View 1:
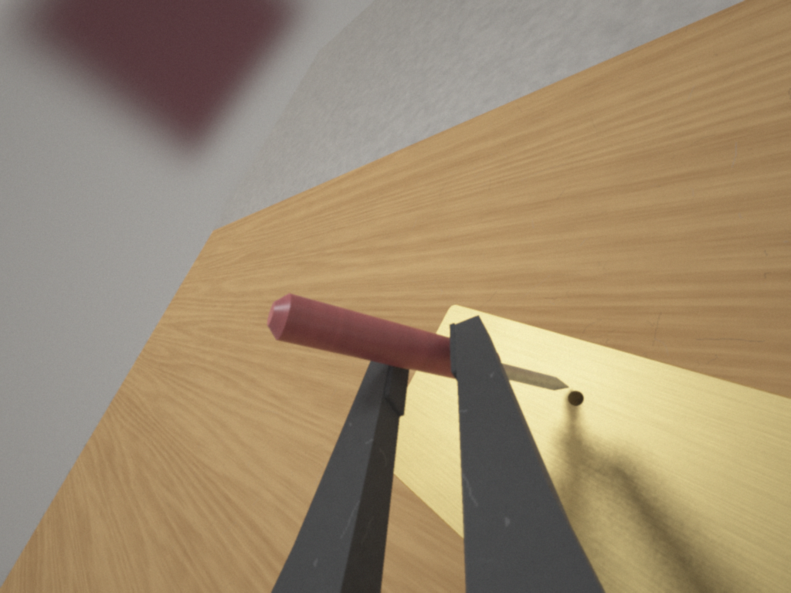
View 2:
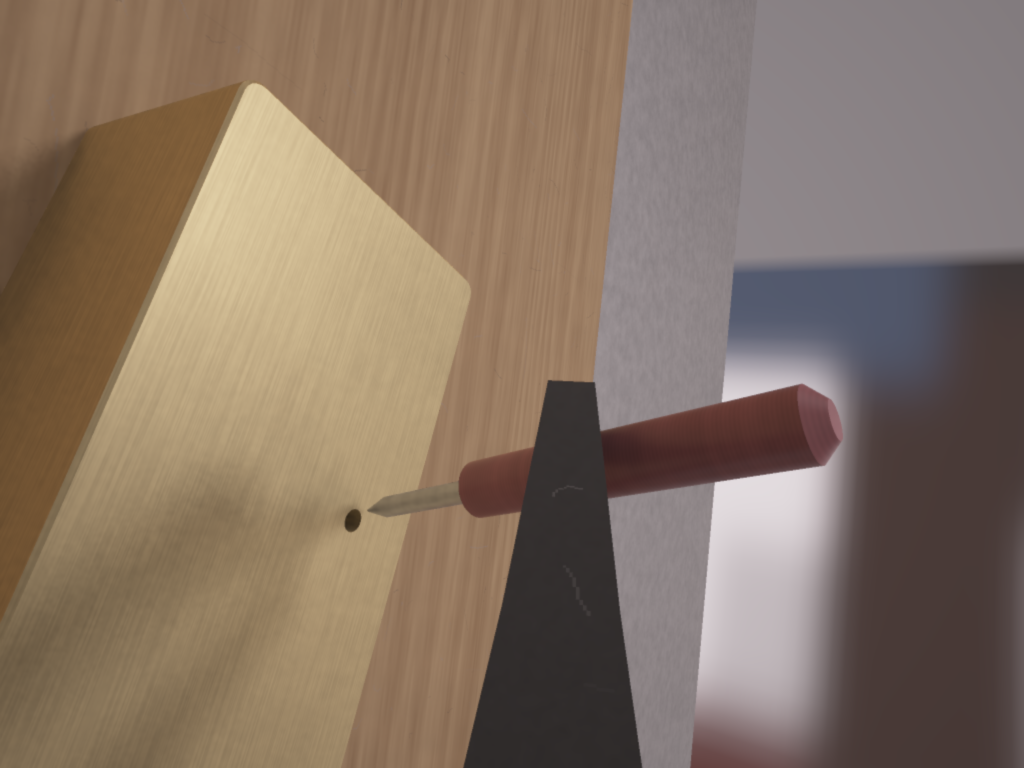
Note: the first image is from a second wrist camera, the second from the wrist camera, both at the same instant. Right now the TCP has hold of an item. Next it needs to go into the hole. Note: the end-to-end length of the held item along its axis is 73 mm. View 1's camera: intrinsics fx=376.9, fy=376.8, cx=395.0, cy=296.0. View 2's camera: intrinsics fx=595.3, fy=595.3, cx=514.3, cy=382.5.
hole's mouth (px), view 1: (575, 398)
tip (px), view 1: (568, 387)
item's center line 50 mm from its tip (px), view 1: (393, 343)
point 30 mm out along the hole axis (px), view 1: (521, 351)
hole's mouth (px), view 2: (353, 520)
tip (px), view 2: (368, 510)
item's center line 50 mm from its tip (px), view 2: (622, 461)
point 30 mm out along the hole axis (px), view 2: (506, 557)
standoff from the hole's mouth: 1.1 mm
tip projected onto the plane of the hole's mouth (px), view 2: (363, 509)
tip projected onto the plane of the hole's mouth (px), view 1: (569, 388)
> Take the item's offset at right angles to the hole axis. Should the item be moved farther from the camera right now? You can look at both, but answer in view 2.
No
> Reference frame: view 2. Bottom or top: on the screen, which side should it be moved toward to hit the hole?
bottom
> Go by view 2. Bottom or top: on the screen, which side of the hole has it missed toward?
top
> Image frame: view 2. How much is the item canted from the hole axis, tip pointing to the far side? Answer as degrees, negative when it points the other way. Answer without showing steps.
15
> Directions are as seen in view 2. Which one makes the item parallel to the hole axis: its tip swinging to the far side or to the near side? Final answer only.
near side
